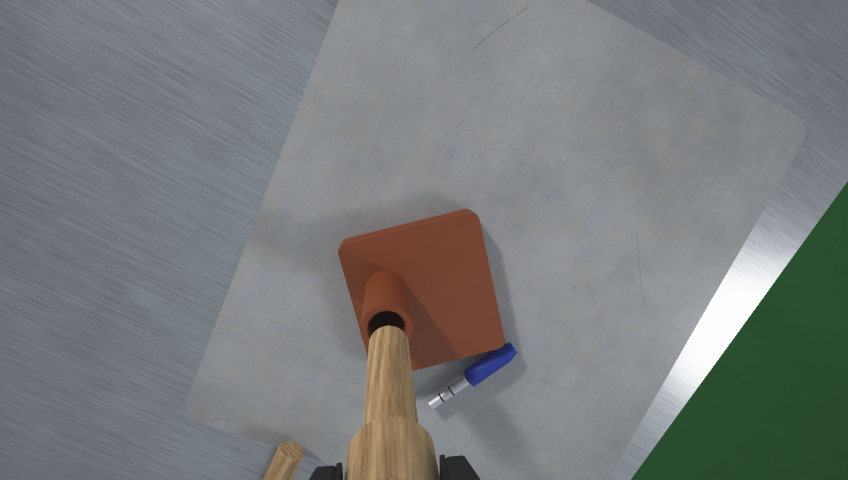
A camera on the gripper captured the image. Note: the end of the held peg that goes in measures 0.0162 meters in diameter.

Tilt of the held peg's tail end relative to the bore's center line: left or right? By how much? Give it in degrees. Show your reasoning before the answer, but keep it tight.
Tip at [388, 343]
50 mm back along its center line: [390, 415]
If it were straight, that would be at [390, 415]
The difference has a component of 0.0 px right
At about 3.31 px/mm, that's 0.0 / 3.31 = 0.0 mm
Its tail end leans asin(0.0 / 50) = 0° that way
Final answer: 0°
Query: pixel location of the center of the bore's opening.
[386, 329]
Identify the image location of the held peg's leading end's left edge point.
[370, 343]
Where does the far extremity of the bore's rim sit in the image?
[386, 347]
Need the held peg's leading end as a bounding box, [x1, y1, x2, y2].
[371, 326, 406, 359]
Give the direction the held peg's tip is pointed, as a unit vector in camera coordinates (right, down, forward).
[-0.08, -0.21, 0.97]
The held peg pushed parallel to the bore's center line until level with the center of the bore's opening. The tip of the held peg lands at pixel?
[388, 329]
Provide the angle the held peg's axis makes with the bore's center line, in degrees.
0
